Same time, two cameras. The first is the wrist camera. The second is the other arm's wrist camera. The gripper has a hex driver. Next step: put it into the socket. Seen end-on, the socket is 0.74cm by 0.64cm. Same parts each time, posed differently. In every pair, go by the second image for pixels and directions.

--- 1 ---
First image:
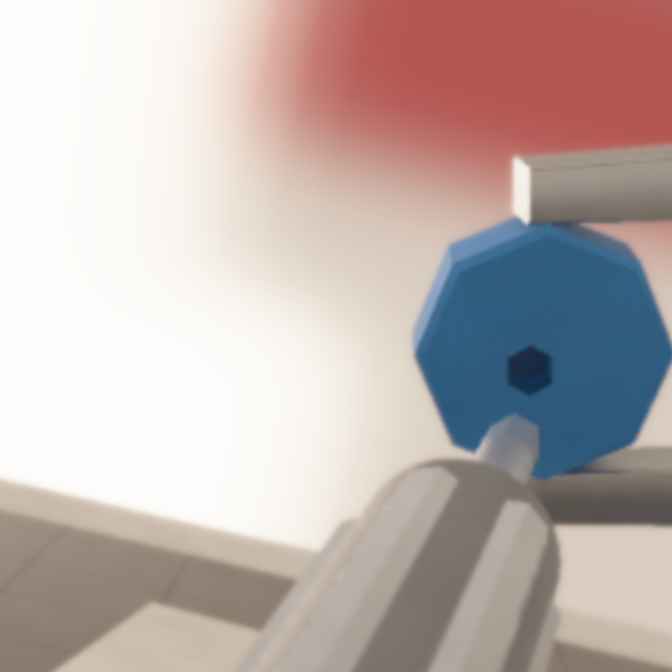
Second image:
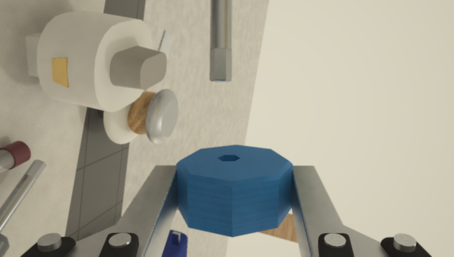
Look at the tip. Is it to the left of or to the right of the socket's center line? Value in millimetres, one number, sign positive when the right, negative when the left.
-2.4

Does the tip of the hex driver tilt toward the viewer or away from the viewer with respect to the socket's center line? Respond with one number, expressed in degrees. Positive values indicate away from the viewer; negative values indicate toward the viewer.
-12

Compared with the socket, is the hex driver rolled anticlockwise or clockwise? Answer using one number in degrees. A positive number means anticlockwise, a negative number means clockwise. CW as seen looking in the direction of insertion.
2
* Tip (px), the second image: [220, 81]
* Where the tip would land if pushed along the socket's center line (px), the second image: [221, 154]

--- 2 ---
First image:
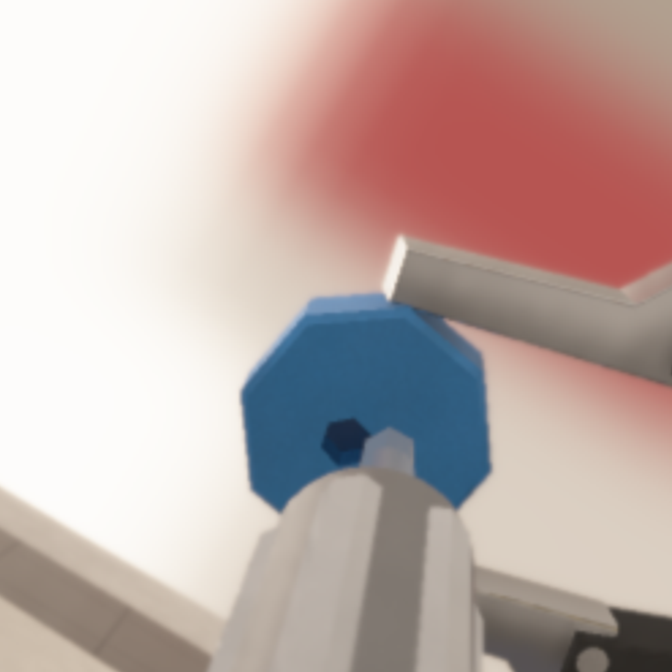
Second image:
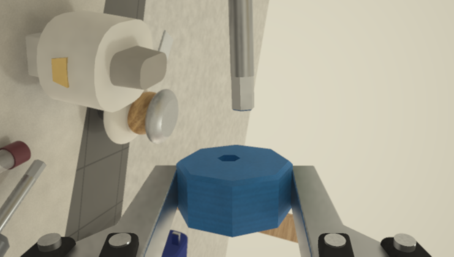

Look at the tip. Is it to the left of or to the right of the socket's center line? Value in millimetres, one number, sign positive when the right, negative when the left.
4.5

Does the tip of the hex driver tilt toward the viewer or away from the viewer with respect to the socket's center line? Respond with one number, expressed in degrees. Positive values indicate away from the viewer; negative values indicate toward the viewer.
-1

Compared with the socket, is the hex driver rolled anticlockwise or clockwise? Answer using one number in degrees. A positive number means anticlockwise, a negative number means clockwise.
18
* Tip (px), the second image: [243, 109]
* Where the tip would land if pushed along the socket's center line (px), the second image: [243, 163]

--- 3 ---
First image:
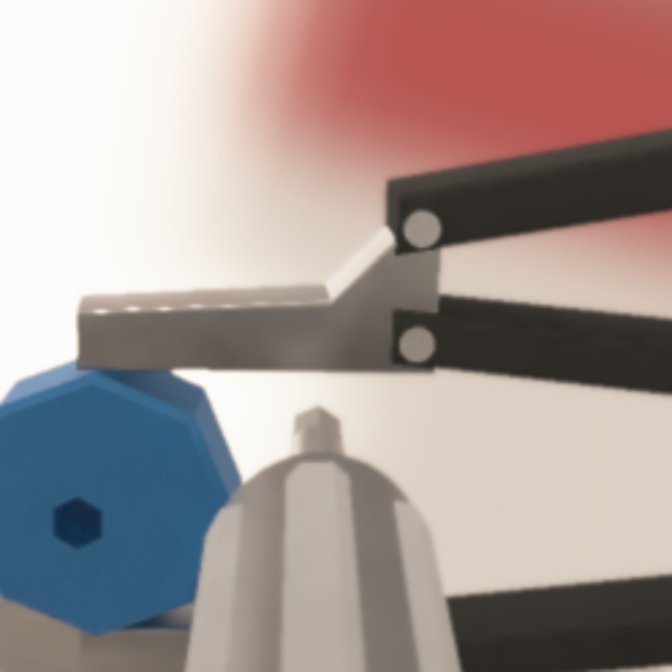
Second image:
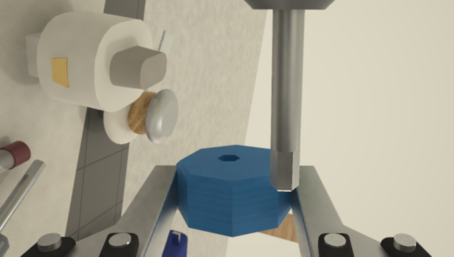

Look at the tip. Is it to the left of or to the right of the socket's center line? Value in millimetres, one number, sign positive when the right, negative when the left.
15.3

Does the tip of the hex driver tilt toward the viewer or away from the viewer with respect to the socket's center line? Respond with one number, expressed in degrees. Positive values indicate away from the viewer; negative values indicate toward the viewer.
2

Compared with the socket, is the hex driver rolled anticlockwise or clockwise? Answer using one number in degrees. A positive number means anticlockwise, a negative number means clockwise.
-5
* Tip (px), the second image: [284, 186]
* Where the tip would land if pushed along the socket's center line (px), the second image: [284, 199]

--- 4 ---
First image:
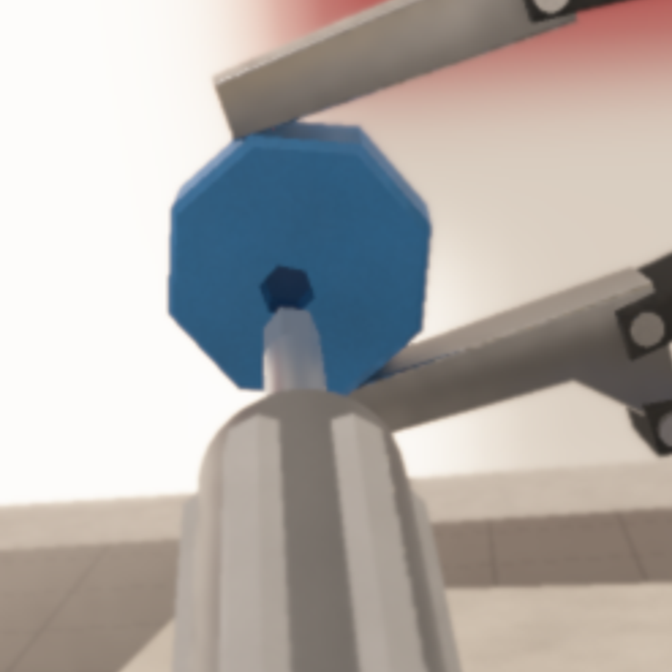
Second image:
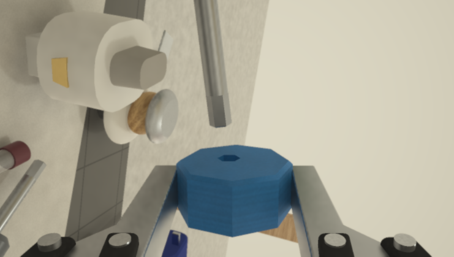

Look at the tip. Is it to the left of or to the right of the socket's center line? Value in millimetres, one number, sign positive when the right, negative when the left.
-2.5

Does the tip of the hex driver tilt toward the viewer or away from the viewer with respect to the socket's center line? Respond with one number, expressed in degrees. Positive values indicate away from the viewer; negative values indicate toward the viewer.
1

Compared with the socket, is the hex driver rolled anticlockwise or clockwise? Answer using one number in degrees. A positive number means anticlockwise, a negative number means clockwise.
3
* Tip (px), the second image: [220, 125]
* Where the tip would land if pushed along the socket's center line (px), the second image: [221, 158]
